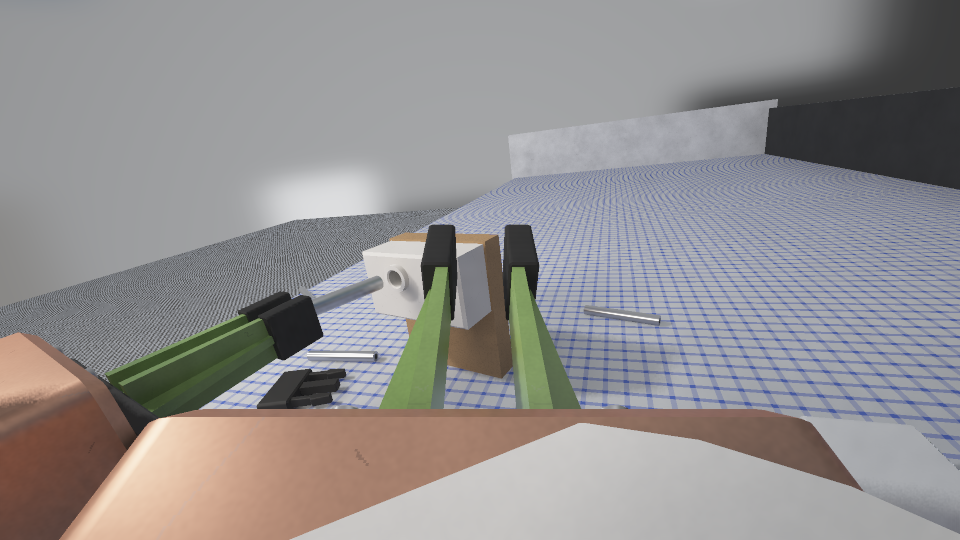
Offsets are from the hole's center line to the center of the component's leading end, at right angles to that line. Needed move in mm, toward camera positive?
-3.2 mm
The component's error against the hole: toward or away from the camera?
Toward
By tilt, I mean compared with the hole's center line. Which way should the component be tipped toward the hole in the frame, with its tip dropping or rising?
rising
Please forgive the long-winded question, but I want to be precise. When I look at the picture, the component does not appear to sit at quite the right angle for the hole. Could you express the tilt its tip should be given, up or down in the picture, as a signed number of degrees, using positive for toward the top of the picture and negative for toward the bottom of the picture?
+3°
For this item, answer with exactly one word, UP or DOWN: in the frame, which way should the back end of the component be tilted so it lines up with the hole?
DOWN
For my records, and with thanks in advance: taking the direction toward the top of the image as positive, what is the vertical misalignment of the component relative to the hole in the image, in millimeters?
+2.2 mm
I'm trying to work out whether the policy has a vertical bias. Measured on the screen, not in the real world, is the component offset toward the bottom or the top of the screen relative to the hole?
Top
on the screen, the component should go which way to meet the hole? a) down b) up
a
